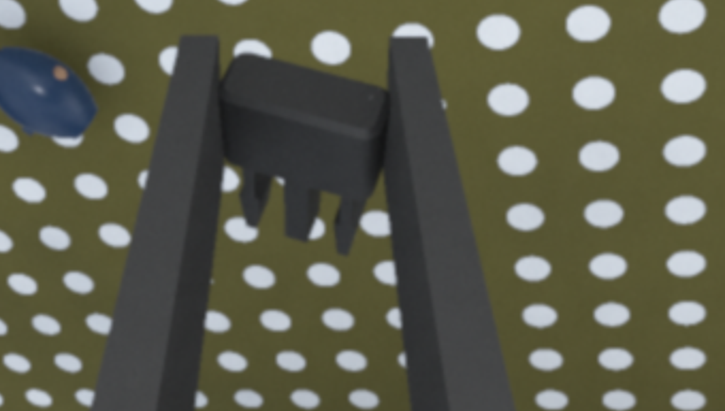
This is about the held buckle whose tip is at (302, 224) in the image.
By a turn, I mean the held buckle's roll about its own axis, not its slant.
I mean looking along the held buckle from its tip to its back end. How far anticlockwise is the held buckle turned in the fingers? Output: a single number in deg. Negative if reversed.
+19
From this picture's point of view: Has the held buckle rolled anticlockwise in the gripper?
No
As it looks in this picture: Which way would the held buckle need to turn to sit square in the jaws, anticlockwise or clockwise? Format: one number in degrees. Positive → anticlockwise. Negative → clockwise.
+19
